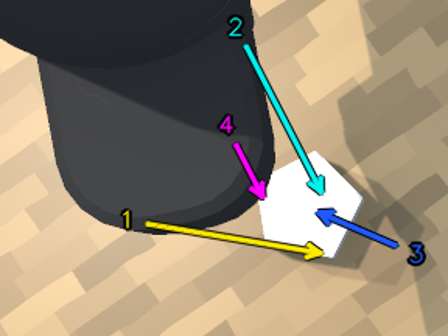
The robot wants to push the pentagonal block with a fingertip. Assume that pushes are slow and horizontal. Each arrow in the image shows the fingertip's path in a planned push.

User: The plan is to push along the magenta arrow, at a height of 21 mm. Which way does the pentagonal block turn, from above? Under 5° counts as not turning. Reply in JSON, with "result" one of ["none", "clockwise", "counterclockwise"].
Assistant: {"result": "counterclockwise"}
